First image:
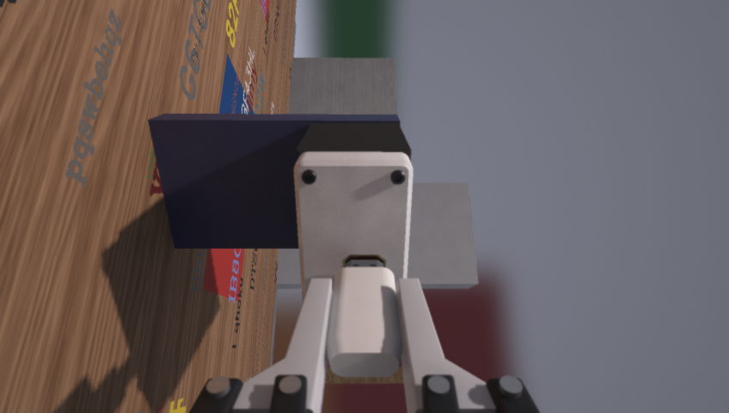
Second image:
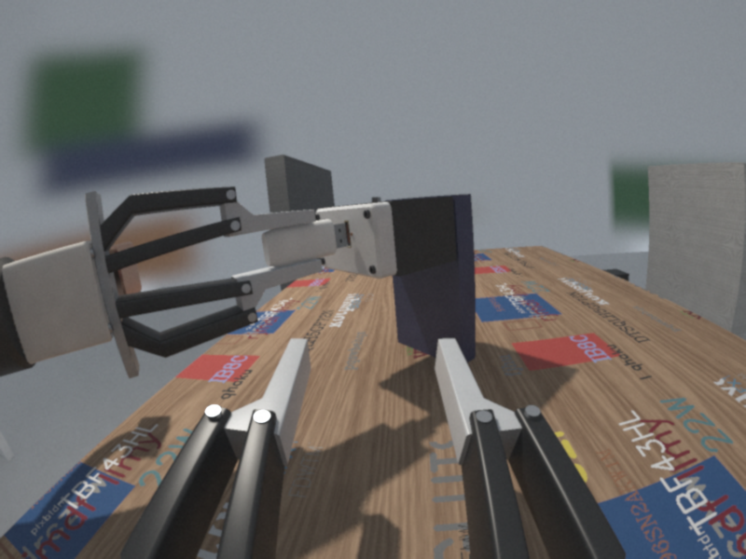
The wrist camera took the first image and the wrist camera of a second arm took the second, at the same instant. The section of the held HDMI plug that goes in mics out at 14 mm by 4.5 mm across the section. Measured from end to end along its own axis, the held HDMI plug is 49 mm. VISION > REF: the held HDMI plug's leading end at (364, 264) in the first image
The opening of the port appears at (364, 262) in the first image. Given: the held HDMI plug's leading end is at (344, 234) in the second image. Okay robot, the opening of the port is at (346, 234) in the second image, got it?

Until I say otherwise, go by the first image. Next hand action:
It's lined up and straight, so push it straight in.
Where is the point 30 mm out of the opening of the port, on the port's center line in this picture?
(365, 313)
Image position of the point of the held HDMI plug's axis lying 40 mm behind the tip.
(364, 339)
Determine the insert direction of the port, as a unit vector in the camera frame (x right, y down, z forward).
[-0.01, -0.39, 0.92]
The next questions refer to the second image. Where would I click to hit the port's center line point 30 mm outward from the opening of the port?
(301, 242)
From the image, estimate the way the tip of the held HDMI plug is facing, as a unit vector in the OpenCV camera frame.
[0.80, -0.23, 0.56]
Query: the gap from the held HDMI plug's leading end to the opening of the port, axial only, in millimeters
1.6 mm
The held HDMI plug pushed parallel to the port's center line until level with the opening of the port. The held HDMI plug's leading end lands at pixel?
(346, 234)
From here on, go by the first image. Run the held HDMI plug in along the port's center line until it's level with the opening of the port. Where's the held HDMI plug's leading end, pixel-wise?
(364, 262)
